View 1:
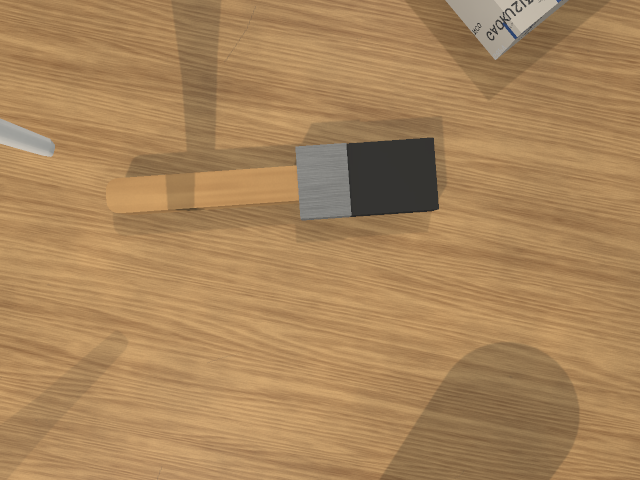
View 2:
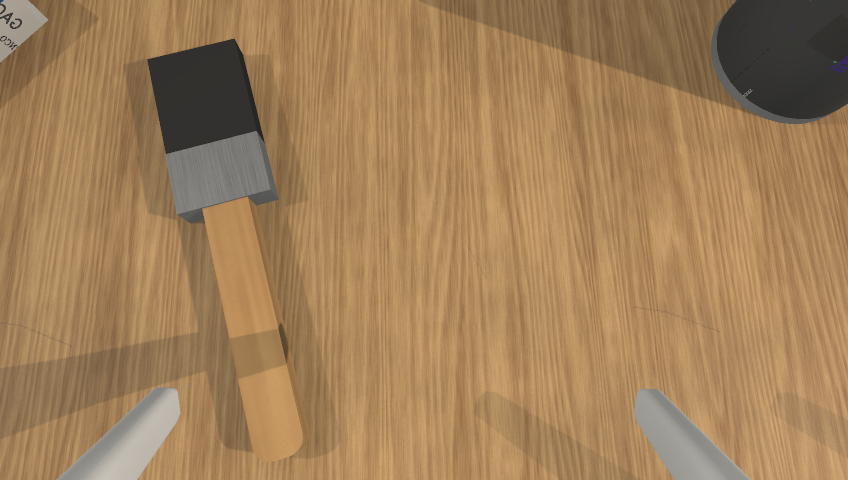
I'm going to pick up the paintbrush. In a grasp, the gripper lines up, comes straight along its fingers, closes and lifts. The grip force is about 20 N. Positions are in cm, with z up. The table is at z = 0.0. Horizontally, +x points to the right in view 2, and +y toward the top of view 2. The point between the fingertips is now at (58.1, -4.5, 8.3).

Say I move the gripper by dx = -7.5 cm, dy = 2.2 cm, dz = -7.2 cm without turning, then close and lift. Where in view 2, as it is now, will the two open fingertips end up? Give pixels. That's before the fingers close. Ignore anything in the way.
(66, 327) and (352, 329)

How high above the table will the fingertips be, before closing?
1.0 cm

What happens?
It's held firmly, and lifts cleanly.

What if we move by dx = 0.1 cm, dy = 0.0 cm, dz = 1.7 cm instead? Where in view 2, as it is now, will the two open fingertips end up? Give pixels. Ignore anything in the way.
(150, 407) and (676, 408)

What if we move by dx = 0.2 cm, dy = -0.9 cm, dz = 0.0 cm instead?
(184, 444) and (648, 445)
